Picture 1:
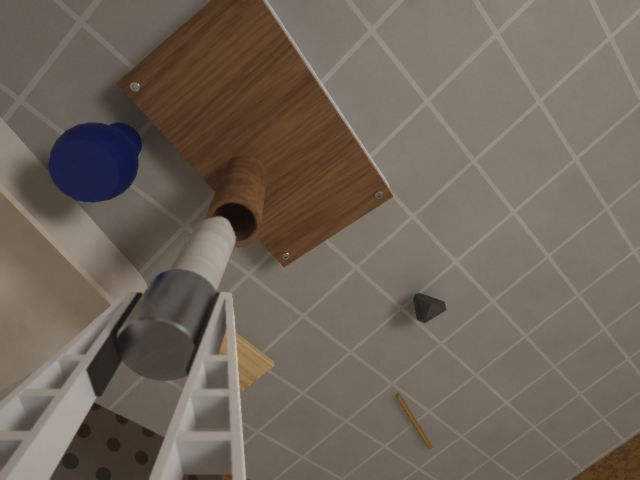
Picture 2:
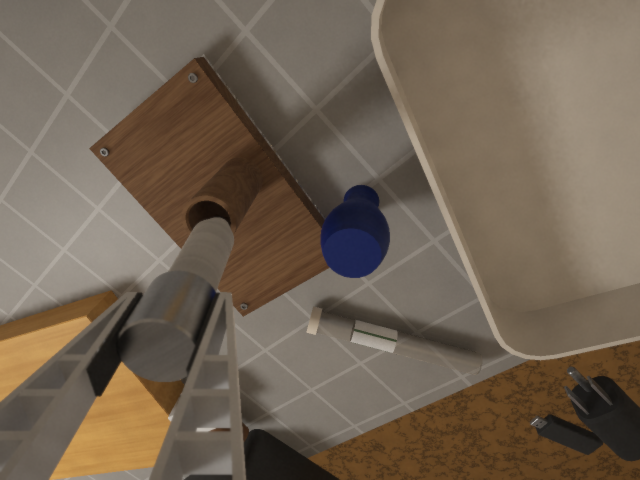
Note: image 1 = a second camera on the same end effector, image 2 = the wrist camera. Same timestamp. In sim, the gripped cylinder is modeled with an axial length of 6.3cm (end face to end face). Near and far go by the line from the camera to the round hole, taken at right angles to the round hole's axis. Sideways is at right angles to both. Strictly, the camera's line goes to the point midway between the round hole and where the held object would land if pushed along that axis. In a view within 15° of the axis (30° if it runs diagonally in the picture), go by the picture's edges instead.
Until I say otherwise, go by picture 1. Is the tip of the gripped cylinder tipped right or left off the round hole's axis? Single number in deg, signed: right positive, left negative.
+5
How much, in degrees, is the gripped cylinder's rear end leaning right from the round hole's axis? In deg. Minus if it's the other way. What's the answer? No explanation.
-5
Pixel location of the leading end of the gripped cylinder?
(219, 226)
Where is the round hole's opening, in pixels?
(233, 223)
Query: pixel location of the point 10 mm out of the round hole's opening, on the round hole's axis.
(230, 236)
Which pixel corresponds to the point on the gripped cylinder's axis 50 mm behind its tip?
(176, 314)
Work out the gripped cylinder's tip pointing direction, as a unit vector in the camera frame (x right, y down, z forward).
[0.00, -0.46, 0.89]
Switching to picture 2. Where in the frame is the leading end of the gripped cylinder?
(218, 227)
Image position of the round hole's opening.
(208, 221)
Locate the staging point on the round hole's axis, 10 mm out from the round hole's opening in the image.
(199, 233)
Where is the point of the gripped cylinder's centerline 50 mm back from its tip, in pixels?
(176, 315)
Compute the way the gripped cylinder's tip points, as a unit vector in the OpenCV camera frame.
[-0.01, -0.46, 0.89]
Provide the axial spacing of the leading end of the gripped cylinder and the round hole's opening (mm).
3.2 mm
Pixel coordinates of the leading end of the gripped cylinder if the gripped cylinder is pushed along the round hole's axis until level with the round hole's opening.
(220, 223)
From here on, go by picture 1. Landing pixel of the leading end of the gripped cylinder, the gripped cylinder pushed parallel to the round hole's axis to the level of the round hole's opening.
(221, 222)
